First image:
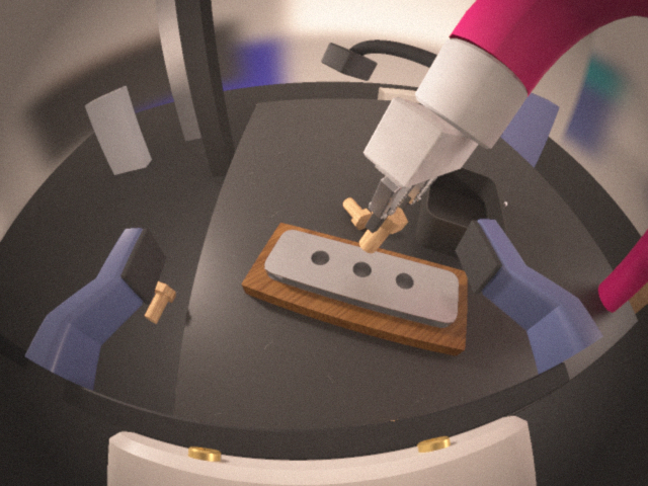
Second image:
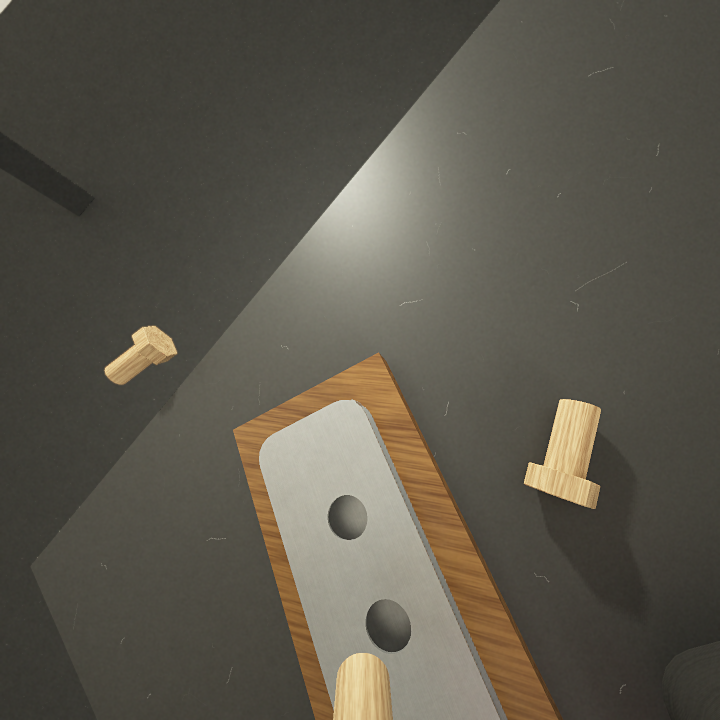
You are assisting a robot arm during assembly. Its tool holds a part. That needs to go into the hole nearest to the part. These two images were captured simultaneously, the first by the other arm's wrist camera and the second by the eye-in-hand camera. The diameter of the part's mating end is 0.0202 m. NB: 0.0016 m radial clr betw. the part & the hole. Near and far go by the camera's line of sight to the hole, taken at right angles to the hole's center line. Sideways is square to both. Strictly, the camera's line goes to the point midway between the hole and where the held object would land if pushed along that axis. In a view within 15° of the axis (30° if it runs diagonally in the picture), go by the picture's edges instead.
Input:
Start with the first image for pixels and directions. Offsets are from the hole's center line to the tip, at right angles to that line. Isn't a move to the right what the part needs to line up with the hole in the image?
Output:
No
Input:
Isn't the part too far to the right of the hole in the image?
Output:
Yes
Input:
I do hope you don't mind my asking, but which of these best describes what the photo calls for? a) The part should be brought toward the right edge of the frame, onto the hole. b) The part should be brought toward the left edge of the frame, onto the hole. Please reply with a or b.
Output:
b
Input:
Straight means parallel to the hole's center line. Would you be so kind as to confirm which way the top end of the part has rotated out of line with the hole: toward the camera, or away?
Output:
Away
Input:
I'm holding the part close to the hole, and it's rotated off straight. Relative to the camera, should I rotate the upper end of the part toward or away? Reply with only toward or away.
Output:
toward
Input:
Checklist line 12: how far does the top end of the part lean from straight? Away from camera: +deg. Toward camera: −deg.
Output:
8°
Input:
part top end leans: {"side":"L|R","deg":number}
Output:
{"side":"R","deg":20}
